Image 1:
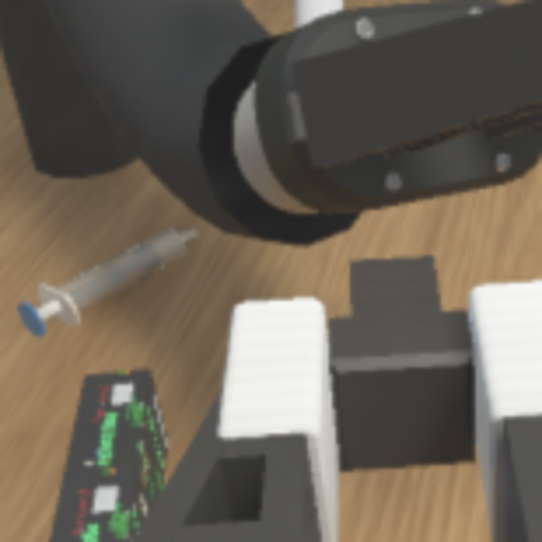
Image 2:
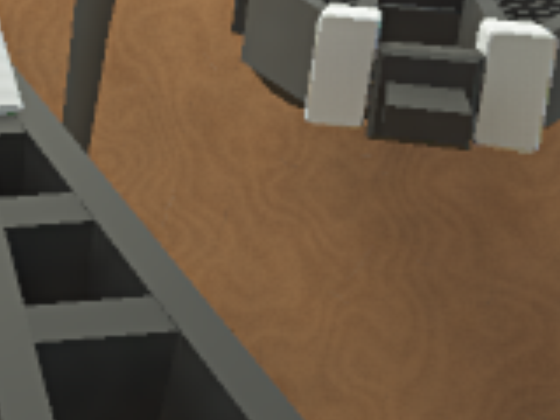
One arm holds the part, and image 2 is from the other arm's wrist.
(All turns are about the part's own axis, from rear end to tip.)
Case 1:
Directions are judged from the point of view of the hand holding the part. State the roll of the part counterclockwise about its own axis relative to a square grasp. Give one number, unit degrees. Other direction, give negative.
-1
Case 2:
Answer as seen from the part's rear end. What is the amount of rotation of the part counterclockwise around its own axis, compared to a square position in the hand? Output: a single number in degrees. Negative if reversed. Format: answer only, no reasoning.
-1
